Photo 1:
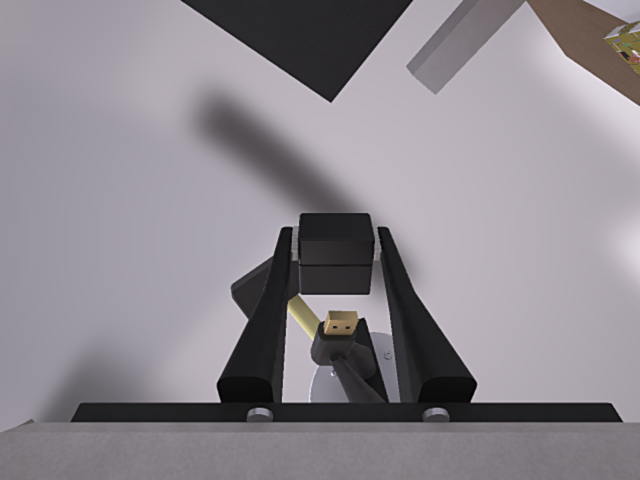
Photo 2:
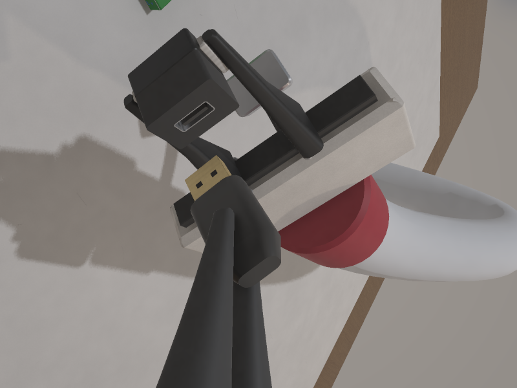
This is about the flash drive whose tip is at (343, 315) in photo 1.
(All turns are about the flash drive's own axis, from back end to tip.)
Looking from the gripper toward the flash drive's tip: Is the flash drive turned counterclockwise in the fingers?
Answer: Yes

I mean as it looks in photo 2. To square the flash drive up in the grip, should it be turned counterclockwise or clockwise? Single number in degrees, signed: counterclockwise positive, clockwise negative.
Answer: -5

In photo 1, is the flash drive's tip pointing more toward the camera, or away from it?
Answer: Toward

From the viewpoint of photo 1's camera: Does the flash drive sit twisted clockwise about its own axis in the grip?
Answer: Yes

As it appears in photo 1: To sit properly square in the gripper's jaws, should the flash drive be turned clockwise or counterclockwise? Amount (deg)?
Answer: 5° counterclockwise
